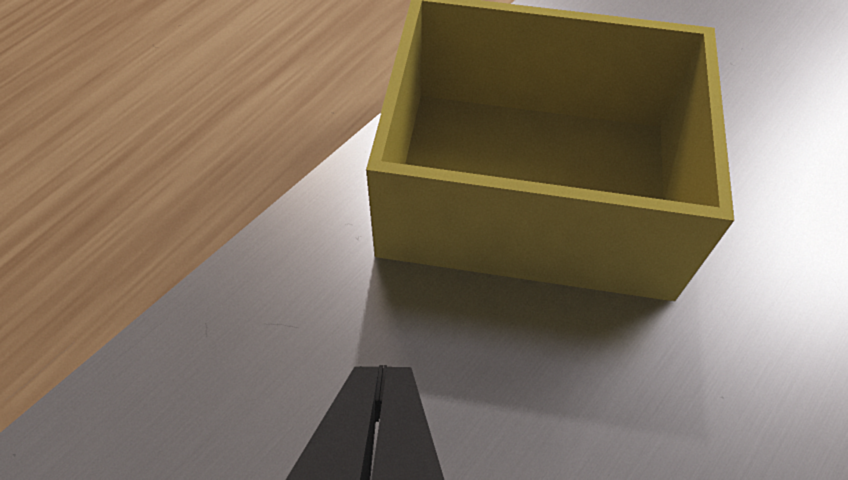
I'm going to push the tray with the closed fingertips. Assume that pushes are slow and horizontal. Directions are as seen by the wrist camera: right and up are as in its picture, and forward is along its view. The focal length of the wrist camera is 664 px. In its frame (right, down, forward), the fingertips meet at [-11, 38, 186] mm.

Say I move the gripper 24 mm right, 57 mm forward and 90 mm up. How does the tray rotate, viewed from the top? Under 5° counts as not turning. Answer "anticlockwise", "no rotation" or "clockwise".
clockwise

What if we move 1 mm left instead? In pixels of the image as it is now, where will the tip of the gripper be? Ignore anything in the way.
[380, 375]

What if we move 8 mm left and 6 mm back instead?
[350, 379]
